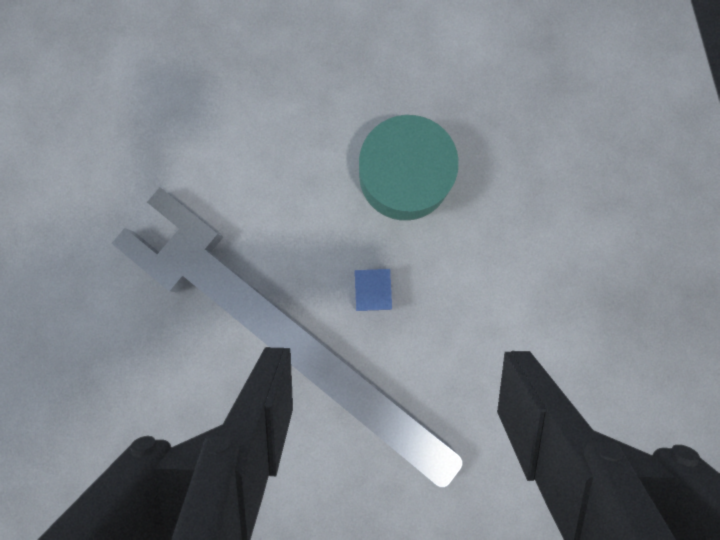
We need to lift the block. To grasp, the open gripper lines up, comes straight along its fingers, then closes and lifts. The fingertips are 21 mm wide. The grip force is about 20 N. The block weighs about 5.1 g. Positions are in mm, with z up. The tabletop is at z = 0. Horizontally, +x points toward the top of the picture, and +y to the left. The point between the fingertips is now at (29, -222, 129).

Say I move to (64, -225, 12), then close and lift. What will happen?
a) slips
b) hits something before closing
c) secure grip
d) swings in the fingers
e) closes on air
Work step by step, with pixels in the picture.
Open fingertips: (330, 289) and (442, 291)
Their height above the table: 12 mm
Way in: clear.
The fingers overlap it by 5 mm from their tips.
Width at the pads: 20 mm
Once gripped, the pads press on it head-on.
Weight: about 5.1 g
Center of mass: (373, 290)
The pads can hold that.
Answer: c
